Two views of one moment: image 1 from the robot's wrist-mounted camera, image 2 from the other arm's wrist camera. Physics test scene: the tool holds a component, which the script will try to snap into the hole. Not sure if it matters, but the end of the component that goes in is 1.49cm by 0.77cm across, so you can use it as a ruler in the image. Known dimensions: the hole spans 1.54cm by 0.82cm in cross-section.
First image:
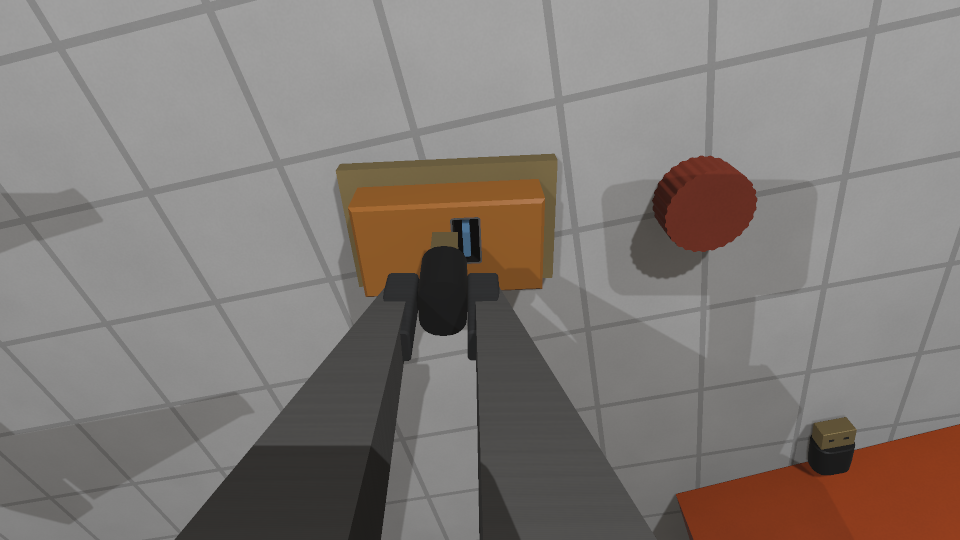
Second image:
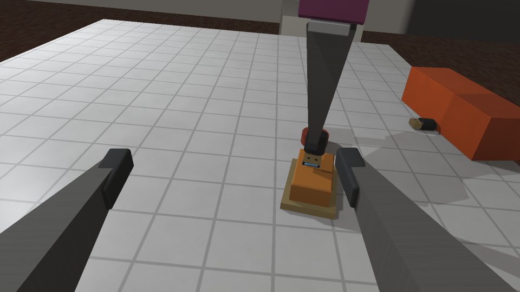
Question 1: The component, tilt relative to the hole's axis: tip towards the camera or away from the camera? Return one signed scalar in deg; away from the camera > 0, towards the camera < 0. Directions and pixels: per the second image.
0
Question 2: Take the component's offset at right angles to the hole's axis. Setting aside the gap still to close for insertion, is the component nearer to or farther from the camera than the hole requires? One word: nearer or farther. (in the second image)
nearer
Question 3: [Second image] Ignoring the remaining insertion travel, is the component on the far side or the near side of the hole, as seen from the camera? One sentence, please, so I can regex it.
It is on the near side.
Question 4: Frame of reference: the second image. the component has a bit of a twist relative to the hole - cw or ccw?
cw
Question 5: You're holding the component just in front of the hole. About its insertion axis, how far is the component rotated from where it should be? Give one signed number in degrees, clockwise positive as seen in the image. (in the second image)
+3°
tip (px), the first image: (445, 253)
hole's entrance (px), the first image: (466, 241)
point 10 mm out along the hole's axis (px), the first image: (466, 257)
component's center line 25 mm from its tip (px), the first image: (443, 301)
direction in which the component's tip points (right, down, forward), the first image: [-0.03, -0.54, 0.84]
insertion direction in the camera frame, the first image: [-0.02, -0.53, 0.85]
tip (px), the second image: (311, 161)
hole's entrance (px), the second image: (311, 163)
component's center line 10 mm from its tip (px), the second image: (313, 151)
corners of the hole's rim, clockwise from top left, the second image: (303, 159), (320, 163), (319, 167), (302, 164)
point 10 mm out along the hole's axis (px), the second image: (312, 154)
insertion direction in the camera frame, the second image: [-0.08, 0.86, 0.51]
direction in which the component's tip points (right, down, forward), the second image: [-0.09, 0.86, 0.51]
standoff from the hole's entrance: 6.5 mm
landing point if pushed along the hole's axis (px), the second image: (310, 167)
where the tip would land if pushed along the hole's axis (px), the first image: (446, 243)
